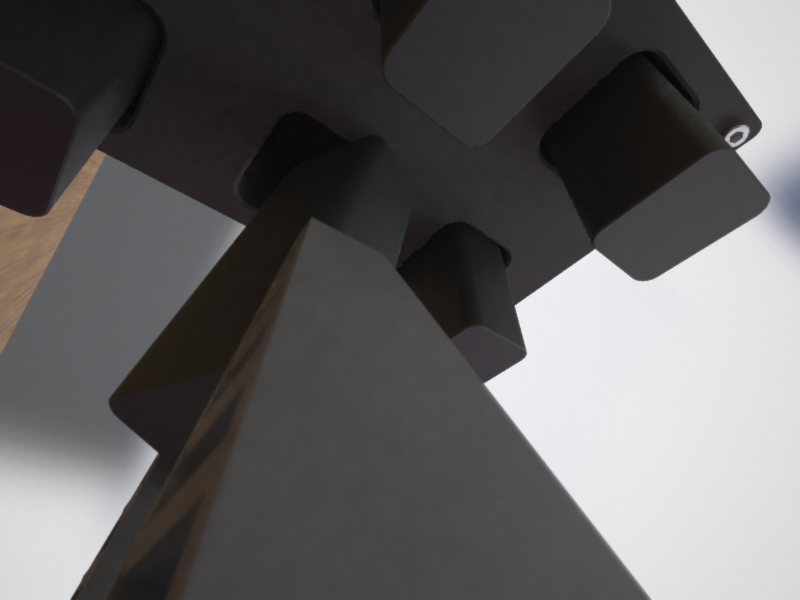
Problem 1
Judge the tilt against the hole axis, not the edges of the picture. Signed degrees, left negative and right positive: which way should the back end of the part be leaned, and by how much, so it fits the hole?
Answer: +12°
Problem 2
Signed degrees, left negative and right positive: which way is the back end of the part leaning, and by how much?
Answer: -12°
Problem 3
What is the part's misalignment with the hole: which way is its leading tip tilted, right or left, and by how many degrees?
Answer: Right, 12 degrees
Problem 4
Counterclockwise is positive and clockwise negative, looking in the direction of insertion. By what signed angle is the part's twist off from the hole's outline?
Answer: -26°
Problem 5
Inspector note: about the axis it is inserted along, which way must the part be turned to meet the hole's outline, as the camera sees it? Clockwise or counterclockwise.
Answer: counterclockwise
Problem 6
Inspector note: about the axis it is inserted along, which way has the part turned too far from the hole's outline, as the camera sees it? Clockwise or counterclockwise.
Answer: clockwise
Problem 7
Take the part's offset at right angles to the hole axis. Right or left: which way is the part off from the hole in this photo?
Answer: It's off to the right.
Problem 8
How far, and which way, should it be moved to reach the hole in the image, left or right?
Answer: 11.6 mm left
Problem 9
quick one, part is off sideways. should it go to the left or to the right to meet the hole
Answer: to the left
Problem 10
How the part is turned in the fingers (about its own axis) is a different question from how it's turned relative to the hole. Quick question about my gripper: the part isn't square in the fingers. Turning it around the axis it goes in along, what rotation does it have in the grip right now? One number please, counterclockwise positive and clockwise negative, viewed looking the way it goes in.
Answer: -30°
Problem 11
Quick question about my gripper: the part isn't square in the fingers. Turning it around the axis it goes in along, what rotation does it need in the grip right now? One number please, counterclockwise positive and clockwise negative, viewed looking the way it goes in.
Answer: 30°
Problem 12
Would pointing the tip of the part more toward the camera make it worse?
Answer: No
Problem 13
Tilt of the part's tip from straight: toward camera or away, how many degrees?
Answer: Away, 6°
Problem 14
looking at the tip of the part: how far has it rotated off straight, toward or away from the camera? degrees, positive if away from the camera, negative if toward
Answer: +6°
